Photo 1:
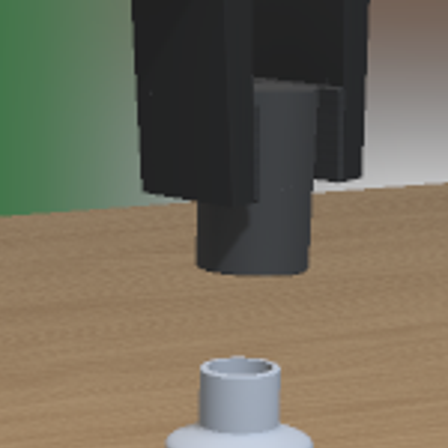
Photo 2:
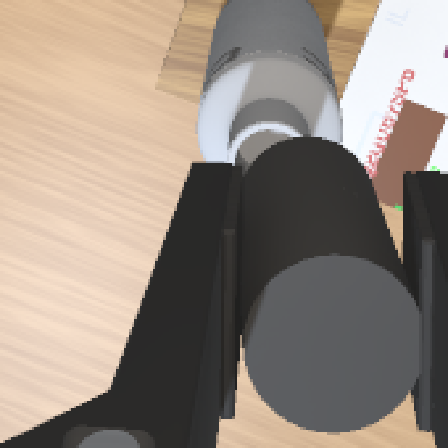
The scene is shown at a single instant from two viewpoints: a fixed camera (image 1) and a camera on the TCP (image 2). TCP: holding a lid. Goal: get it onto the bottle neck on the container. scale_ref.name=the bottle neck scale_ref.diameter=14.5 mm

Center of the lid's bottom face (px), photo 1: (251, 267)
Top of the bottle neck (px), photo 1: (239, 366)
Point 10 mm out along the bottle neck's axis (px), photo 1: (240, 311)
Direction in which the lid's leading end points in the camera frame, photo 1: [-0.03, 0.95, 0.30]
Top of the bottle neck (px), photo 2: (269, 164)
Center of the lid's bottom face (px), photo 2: (306, 203)
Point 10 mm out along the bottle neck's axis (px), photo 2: (270, 193)
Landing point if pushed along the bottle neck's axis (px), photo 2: (301, 152)
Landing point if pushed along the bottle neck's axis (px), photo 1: (250, 359)
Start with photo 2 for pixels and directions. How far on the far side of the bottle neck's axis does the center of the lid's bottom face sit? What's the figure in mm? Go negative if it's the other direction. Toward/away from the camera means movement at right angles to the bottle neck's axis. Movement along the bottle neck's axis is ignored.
-2
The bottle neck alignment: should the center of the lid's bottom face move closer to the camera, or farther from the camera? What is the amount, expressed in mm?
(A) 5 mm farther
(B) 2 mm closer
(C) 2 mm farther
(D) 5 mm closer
C
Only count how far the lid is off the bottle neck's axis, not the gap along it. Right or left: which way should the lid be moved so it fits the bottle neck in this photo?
left
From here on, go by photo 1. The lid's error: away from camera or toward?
Away from the camera.
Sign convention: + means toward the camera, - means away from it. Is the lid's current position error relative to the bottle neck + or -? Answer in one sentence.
The error is -.
